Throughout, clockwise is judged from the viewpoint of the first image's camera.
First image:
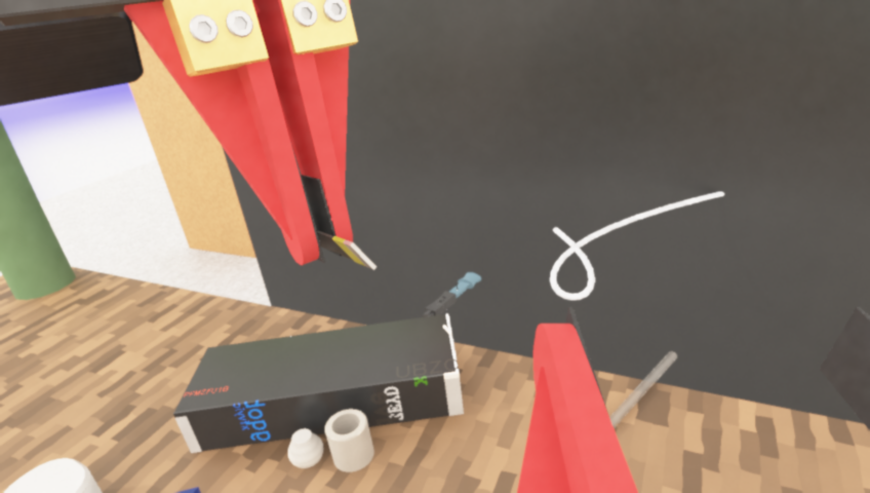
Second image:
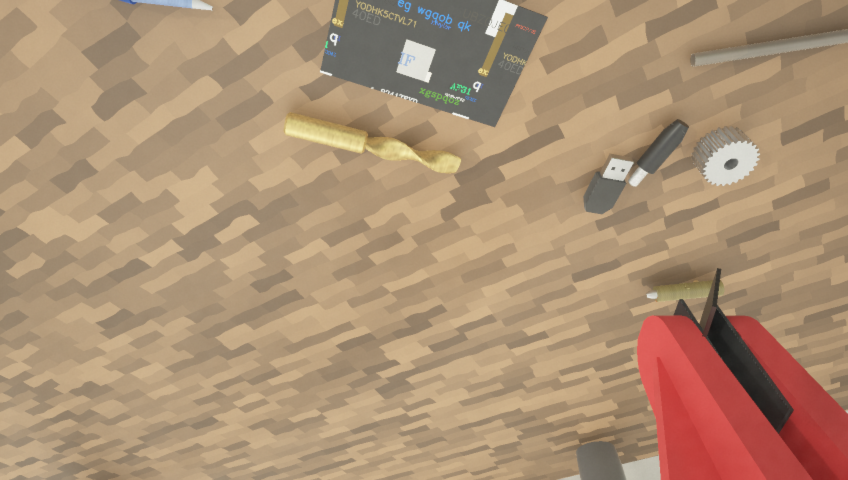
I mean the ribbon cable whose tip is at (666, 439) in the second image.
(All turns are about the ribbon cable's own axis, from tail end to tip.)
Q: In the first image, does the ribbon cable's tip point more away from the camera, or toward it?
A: toward

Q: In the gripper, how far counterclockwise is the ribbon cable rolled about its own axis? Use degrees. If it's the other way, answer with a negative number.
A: 29
